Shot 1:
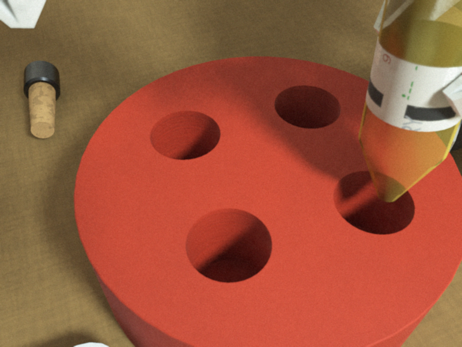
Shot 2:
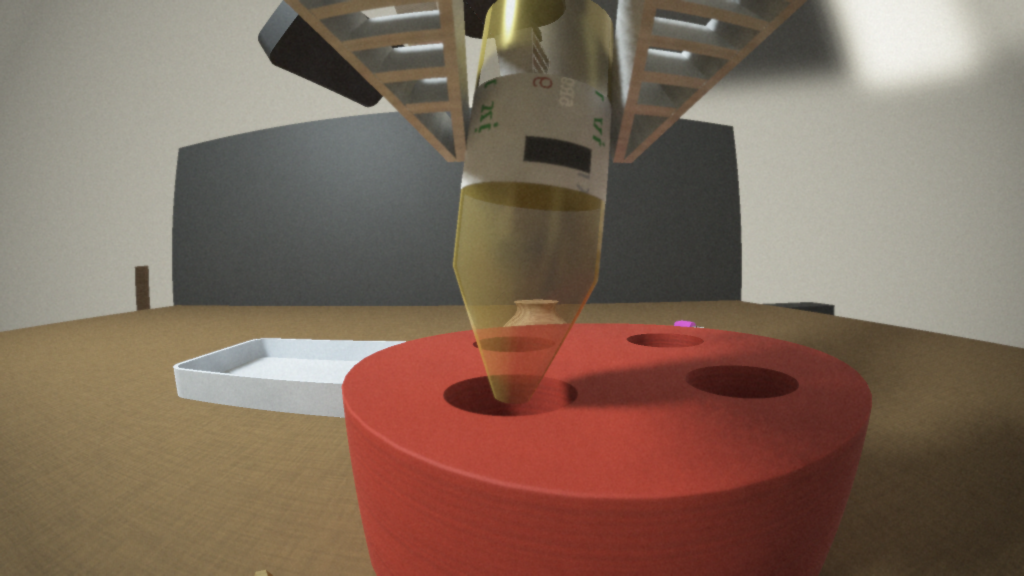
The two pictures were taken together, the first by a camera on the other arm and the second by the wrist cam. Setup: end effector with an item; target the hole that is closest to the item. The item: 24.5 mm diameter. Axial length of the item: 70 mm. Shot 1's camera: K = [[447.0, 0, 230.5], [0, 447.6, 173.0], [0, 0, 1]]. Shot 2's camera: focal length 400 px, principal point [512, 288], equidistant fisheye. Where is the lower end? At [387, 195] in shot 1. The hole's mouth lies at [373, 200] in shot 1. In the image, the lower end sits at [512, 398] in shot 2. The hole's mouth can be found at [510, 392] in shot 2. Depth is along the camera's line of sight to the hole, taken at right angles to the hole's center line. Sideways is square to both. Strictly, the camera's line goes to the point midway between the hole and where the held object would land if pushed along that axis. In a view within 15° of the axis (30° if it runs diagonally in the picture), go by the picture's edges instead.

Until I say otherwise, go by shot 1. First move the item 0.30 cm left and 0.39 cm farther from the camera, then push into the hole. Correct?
No. That move goes the wrong way. Tilt the item's rear end 5° right and 4° closer to the camera, pivoting on its lower end. Move the item 0.30 cm left and 0.39 cm closer to the camera. Then slide it straight in.
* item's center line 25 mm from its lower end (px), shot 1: [405, 132]
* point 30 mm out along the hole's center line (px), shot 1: [401, 131]
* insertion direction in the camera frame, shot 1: [-0.01, 0.66, 0.75]
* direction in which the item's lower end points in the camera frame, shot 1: [0.04, 0.73, 0.68]
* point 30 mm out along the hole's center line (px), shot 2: [508, 230]
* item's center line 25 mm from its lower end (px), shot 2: [527, 255]
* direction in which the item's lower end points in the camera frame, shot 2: [-0.10, 0.99, 0.05]
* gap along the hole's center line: 0.05 cm
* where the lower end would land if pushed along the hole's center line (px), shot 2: [512, 400]
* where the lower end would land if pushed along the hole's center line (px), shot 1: [386, 196]

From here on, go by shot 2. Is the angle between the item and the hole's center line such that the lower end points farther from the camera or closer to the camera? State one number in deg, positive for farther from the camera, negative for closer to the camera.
0

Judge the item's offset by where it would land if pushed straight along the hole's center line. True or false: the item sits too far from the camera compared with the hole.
False

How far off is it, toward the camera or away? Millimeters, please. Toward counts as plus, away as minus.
+5.0 mm
